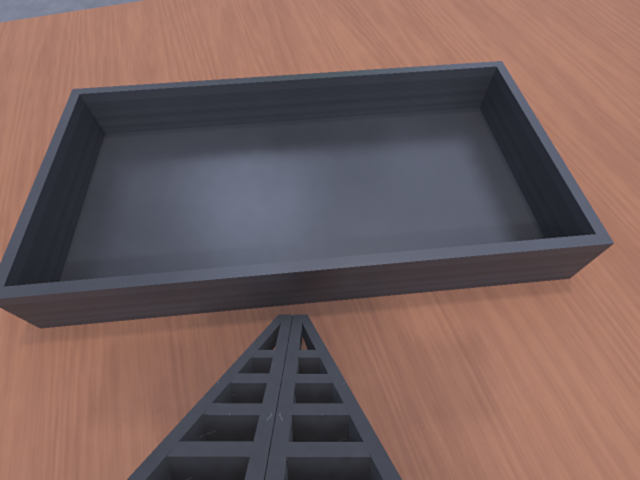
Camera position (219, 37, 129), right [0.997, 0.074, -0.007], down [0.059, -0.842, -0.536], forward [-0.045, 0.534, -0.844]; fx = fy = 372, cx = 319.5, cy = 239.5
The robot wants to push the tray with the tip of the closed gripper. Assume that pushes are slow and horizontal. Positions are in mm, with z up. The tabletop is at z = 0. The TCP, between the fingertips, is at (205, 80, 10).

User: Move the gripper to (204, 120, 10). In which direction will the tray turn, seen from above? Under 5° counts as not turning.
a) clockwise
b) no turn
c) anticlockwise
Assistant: b

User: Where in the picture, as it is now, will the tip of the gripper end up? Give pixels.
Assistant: (299, 222)

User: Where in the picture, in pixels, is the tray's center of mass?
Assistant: (302, 185)
